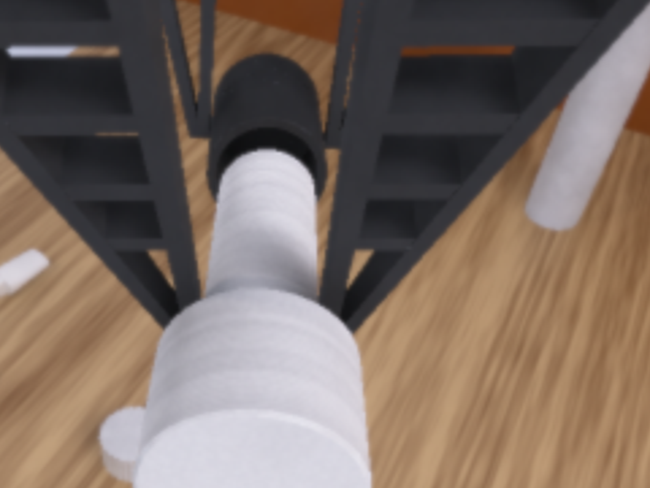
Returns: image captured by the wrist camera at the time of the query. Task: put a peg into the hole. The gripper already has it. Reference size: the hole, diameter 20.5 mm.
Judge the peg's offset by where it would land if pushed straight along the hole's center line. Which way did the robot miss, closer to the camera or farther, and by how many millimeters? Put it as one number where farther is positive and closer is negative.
-4.0 mm

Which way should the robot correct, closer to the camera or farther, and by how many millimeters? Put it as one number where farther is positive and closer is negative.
+4.0 mm

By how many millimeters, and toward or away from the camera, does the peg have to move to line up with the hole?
4.0 mm away from the camera.

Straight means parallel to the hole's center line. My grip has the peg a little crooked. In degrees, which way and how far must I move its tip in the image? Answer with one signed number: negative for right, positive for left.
2°

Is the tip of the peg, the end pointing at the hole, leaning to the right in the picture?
Yes

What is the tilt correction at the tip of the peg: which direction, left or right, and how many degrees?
Left, 2°
